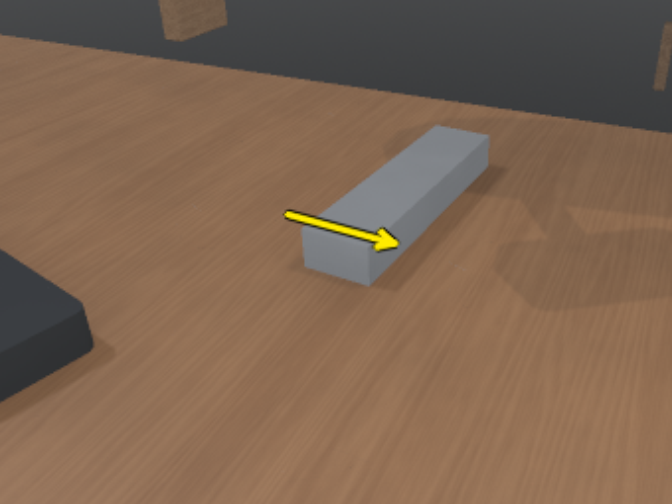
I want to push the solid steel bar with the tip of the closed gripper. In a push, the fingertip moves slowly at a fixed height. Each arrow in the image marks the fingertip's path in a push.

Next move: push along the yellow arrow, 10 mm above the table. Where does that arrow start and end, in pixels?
From (287, 214) to (394, 243)

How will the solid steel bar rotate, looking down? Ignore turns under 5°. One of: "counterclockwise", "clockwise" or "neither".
counterclockwise
